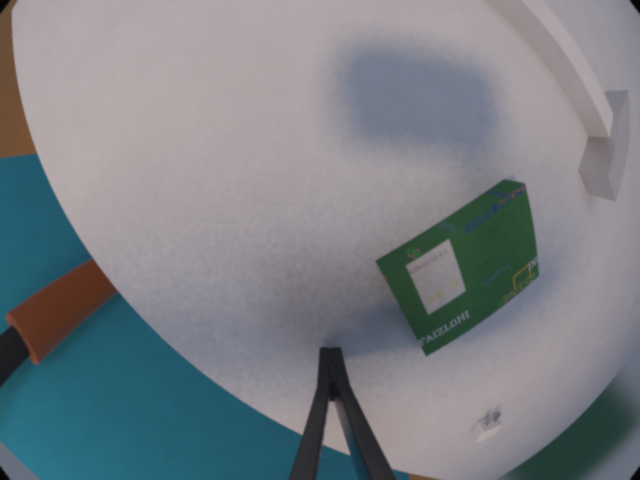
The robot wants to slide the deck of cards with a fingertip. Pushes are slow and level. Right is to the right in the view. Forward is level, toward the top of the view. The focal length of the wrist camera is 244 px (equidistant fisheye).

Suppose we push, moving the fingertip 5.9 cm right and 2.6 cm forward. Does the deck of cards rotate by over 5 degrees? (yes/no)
yes
